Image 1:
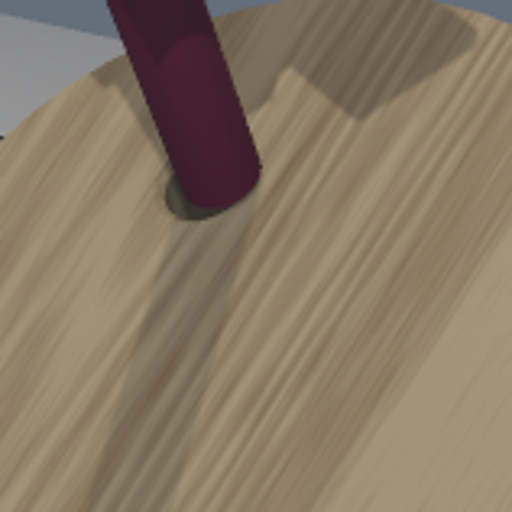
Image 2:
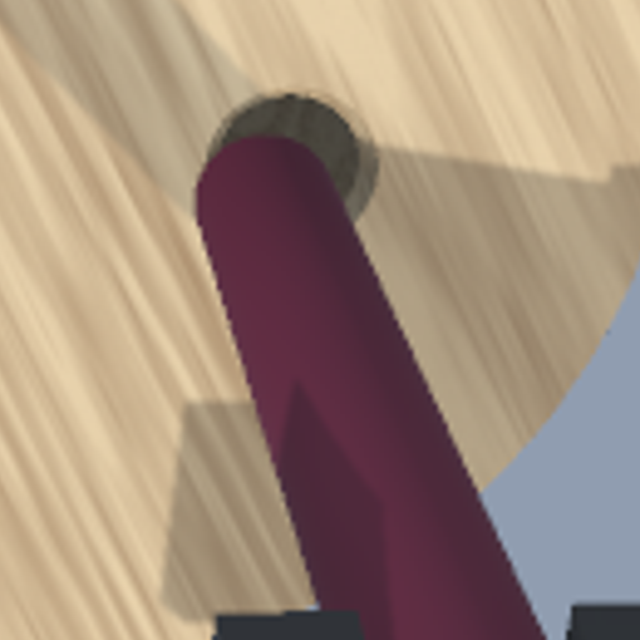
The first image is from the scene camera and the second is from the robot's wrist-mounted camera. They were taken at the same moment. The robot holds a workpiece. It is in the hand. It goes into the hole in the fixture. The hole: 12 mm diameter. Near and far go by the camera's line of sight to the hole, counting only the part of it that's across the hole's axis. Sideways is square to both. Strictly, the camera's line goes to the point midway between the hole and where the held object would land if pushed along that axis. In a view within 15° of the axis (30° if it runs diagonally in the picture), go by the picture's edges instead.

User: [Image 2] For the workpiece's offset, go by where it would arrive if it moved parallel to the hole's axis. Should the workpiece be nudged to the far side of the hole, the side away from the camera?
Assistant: No
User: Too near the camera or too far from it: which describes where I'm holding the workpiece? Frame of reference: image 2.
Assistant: Too far from it.
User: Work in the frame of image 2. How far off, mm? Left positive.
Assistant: 3.1 mm
